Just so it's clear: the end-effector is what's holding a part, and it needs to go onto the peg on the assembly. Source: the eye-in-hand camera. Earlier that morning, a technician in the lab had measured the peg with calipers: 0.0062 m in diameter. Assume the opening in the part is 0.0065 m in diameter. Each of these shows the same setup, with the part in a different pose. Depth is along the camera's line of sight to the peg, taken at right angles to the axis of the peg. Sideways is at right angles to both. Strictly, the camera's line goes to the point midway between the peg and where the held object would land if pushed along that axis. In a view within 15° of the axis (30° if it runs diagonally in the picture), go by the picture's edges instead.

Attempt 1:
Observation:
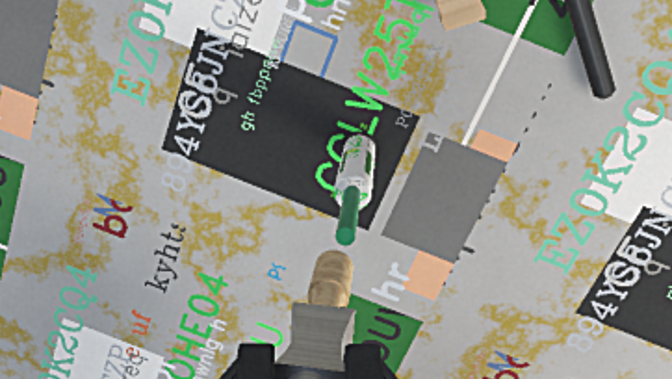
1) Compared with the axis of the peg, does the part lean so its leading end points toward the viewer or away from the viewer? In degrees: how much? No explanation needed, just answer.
0 degrees

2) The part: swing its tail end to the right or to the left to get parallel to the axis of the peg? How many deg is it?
Right, 1 degree

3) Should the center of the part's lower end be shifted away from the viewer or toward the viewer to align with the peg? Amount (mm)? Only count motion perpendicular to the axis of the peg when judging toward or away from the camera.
0 mm
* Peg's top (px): (345, 236)
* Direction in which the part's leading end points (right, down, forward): [0.14, -0.35, 0.93]

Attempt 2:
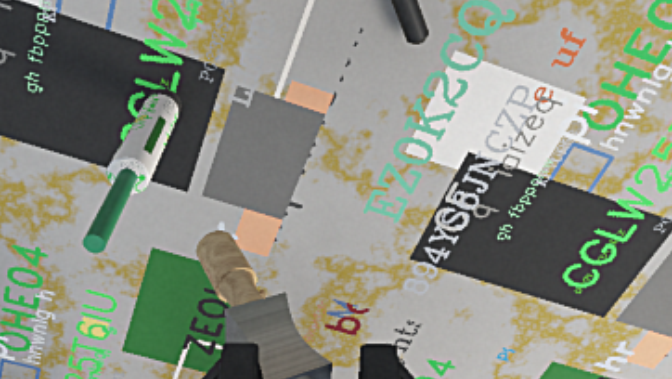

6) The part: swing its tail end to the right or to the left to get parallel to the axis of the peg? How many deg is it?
Left, 24 degrees

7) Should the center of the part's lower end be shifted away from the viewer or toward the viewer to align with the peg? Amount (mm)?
Away, 14 mm
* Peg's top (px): (94, 244)
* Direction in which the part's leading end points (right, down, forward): [-0.43, -0.48, 0.76]

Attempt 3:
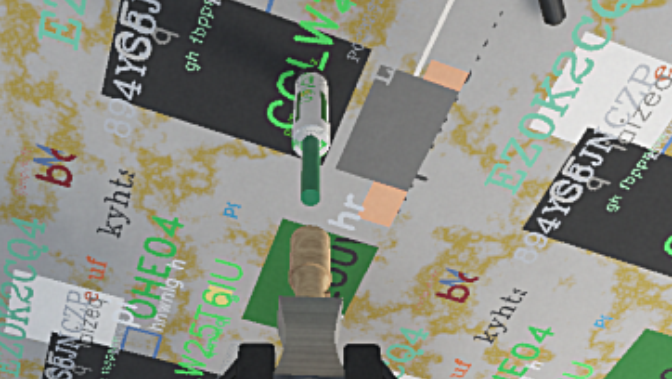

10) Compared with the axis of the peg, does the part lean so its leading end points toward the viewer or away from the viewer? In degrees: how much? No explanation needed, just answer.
0 degrees

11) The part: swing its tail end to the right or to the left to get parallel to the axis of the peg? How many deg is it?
0 degrees

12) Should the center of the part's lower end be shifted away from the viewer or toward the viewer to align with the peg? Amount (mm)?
0 mm
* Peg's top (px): (310, 197)
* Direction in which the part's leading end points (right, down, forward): [0.01, -0.51, 0.86]

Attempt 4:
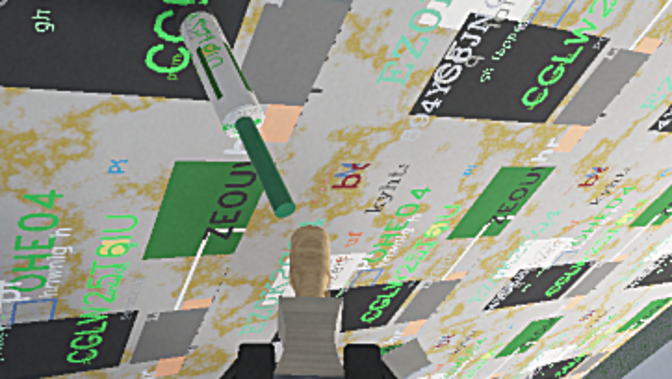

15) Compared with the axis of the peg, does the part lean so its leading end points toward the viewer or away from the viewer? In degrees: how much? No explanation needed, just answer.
Away, 25 degrees

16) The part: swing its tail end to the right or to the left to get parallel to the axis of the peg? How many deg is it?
Right, 15 degrees

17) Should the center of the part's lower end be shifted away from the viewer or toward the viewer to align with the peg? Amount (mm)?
Toward, 5 mm
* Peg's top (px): (285, 210)
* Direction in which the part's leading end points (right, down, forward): [0.01, -0.51, 0.86]
